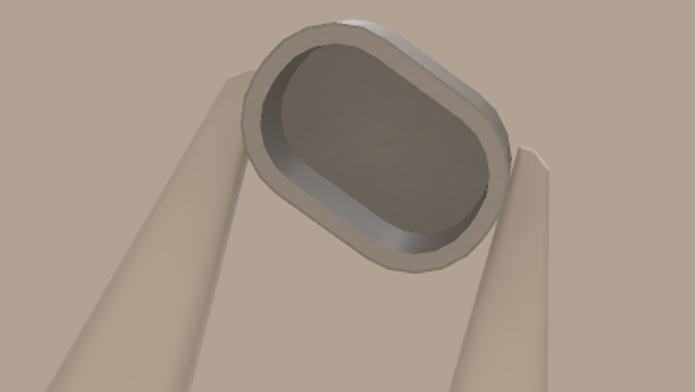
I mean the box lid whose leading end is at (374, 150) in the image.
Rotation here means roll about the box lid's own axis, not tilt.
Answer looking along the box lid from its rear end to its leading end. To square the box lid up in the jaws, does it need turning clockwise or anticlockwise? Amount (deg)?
Clockwise, 20°
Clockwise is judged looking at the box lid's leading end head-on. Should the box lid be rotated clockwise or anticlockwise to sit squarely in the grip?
Anticlockwise
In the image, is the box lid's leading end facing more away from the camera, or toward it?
Toward
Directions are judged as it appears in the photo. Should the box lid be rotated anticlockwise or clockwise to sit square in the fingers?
Anticlockwise
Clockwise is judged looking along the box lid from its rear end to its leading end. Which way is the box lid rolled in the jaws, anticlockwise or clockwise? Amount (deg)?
Anticlockwise, 20°
